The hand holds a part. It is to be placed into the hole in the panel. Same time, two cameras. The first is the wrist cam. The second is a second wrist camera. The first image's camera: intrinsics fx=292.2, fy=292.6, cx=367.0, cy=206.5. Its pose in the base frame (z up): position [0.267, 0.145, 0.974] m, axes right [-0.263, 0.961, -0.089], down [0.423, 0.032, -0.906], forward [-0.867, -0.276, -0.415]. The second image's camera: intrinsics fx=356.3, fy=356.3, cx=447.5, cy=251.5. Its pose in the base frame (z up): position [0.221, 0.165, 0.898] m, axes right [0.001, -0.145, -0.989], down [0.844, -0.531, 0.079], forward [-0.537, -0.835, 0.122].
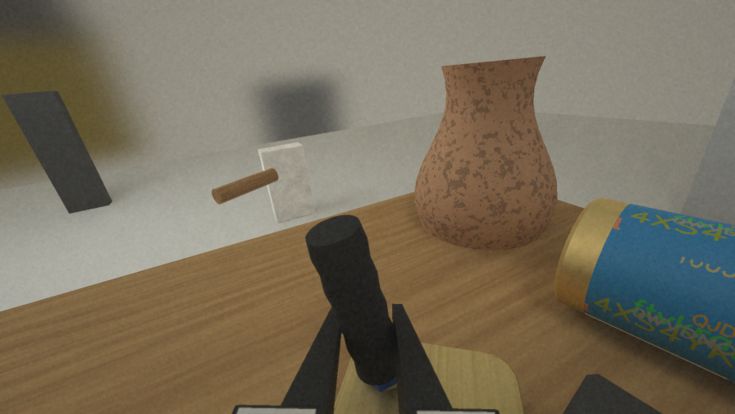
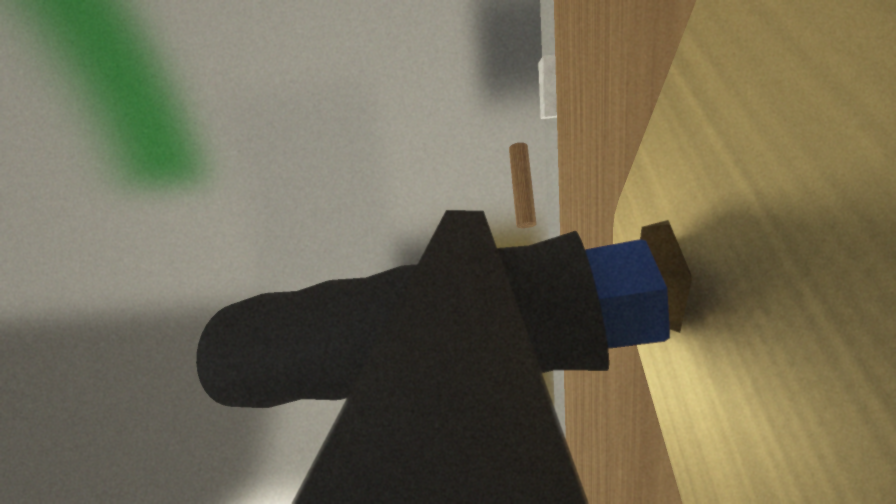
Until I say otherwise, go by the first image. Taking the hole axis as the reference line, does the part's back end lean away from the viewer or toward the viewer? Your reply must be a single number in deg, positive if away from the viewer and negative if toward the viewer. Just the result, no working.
1

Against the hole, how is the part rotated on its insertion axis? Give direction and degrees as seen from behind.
Anticlockwise 5°

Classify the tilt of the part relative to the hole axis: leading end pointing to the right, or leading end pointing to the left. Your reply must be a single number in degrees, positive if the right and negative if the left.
10

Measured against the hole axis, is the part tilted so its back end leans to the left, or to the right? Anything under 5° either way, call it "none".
left

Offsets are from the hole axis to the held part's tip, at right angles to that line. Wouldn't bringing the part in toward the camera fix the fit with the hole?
No

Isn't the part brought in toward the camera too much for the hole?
Yes

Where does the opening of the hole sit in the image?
(384, 372)

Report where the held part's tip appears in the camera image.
(383, 374)

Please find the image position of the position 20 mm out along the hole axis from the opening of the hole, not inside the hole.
(380, 331)

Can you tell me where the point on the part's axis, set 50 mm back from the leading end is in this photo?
(342, 256)

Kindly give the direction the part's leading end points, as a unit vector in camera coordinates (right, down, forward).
[0.25, 0.88, 0.40]

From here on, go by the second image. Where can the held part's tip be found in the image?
(649, 288)

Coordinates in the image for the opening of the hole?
(659, 275)

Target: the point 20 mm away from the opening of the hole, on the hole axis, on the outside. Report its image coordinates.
(491, 286)

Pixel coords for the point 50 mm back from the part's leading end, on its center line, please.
(289, 344)

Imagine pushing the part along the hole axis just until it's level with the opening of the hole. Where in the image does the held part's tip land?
(663, 287)

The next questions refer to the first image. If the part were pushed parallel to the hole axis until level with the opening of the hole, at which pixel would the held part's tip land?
(383, 377)

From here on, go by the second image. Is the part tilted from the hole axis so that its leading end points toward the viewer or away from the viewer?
toward
